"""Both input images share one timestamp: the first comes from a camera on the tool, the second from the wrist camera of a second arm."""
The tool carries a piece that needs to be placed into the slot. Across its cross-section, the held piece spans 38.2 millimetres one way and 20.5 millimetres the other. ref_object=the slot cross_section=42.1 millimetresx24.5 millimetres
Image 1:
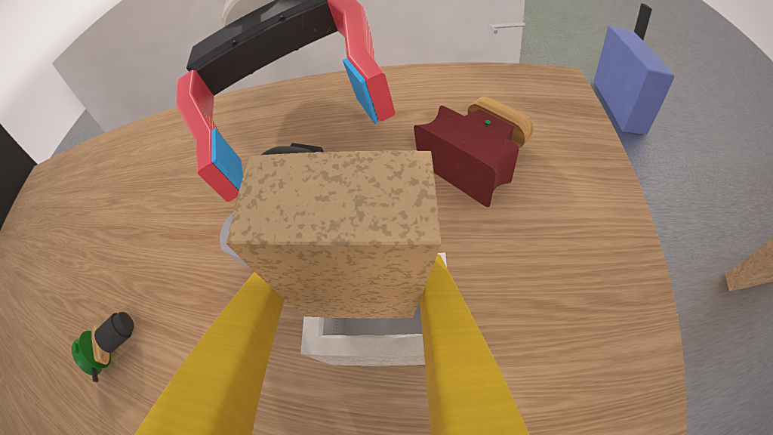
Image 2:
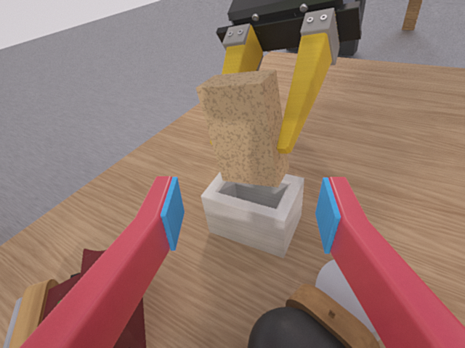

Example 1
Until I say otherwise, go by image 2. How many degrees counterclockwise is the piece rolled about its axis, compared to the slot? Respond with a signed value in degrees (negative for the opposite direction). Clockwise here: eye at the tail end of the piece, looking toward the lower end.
0
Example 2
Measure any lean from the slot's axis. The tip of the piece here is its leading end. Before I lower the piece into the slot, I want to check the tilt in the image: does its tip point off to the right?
Yes
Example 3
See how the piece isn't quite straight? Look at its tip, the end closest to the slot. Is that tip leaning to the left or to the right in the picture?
Right
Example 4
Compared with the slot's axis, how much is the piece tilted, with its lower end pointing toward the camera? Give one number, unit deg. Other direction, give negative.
7
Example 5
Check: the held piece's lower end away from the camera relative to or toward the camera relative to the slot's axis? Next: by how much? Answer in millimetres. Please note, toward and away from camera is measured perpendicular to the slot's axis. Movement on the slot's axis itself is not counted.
Toward, 2.7 mm
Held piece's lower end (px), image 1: (358, 290)
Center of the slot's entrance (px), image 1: (374, 304)
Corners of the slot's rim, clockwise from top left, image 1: (326, 277), (426, 272), (429, 332), (321, 334)
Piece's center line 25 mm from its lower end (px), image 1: (351, 266)
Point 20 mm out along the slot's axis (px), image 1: (362, 287)
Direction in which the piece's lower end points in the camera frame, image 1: [0.00, 0.49, 0.87]
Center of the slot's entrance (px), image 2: (253, 186)
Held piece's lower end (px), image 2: (255, 174)
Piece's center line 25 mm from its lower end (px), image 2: (248, 140)
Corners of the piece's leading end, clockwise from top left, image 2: (236, 164), (289, 168), (278, 187), (222, 181)
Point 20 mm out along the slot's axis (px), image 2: (251, 163)
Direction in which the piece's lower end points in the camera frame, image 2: [0.22, 0.82, 0.53]
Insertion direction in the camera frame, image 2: [0.10, 0.76, 0.64]
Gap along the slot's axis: 12.9 mm
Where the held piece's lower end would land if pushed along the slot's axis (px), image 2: (256, 189)
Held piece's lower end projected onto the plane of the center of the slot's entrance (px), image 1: (366, 301)
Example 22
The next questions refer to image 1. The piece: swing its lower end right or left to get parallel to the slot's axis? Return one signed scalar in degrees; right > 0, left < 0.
9
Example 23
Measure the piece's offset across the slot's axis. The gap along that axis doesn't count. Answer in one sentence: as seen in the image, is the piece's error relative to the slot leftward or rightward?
Its error is leftward.
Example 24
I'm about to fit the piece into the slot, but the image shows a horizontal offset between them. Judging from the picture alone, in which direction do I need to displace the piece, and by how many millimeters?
Right, 3.2 mm.
